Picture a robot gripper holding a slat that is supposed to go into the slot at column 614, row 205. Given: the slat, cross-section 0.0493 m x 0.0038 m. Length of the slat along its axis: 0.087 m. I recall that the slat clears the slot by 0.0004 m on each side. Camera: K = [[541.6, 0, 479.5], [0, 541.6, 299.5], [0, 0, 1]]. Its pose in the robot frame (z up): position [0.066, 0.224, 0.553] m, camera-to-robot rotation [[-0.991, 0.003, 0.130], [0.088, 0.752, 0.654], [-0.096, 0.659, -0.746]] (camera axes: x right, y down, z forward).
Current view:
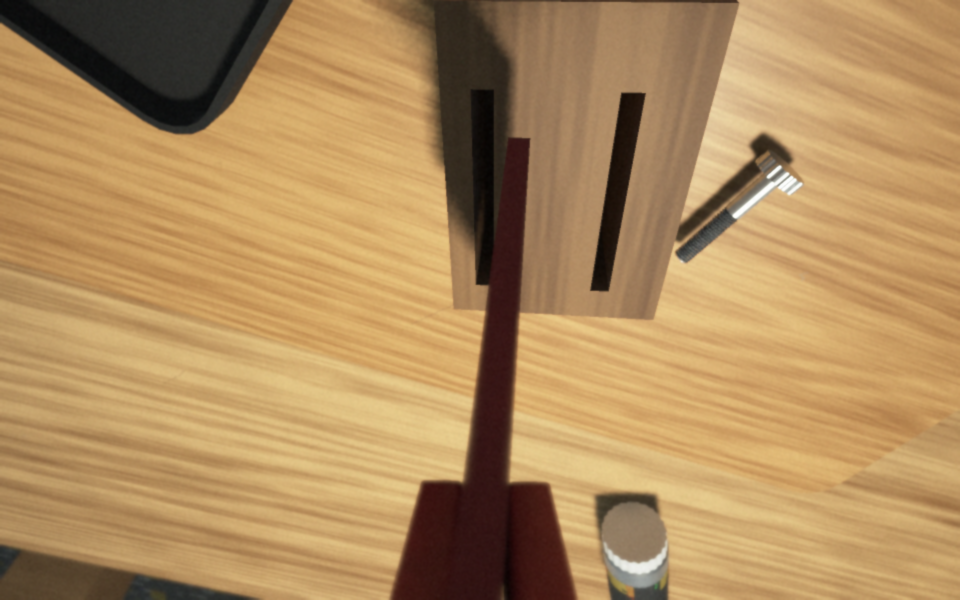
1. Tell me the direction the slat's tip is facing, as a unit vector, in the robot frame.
[0.00, 0.00, -1.00]
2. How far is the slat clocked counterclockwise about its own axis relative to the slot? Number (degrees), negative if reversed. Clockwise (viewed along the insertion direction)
-1
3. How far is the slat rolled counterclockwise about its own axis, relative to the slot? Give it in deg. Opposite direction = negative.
-1
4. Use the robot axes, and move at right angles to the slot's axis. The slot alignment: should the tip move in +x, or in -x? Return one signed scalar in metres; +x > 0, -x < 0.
-0.0215
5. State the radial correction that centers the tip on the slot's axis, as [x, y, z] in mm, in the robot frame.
[-21.5, 0.3, 0.0]
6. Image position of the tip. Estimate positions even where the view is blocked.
(513, 251)
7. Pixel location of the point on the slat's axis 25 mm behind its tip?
(506, 339)
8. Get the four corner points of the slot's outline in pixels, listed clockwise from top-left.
(621, 92), (646, 92), (608, 291), (590, 290)
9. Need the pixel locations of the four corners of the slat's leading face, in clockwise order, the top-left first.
(508, 136), (530, 137), (518, 337), (501, 336)
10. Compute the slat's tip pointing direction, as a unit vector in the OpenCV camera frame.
[0.10, -0.66, 0.75]
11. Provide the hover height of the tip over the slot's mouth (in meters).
0.0173
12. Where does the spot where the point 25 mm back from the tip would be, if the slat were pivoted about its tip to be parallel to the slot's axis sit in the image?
(506, 339)
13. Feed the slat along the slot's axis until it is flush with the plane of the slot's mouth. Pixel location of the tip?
(517, 206)
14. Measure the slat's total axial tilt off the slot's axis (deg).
0
